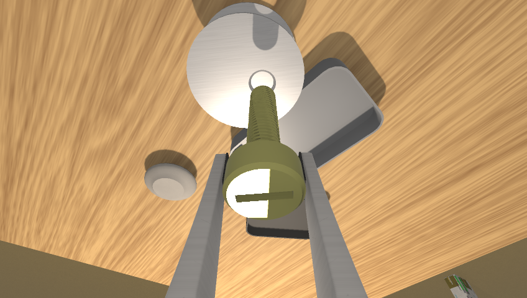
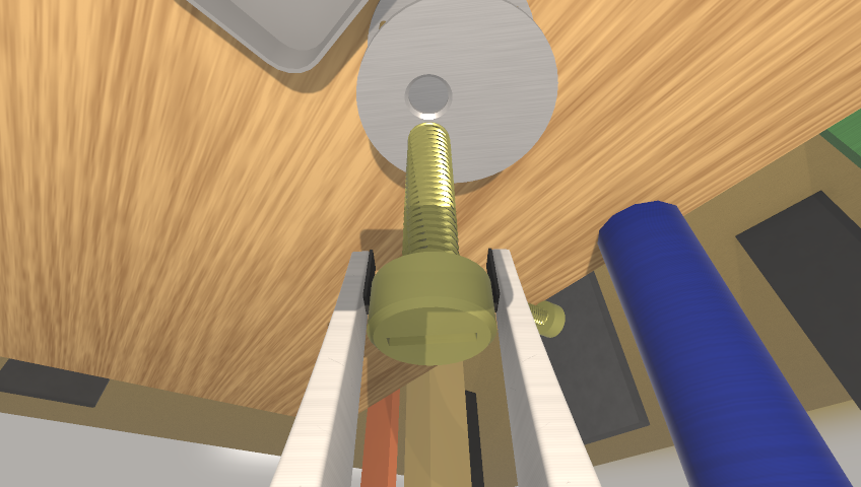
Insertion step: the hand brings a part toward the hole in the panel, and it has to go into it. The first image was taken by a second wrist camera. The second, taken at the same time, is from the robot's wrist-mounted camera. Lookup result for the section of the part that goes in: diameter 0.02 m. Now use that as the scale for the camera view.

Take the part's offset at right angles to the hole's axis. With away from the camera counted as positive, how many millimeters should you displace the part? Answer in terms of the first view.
3 mm
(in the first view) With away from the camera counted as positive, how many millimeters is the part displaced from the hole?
-3 mm
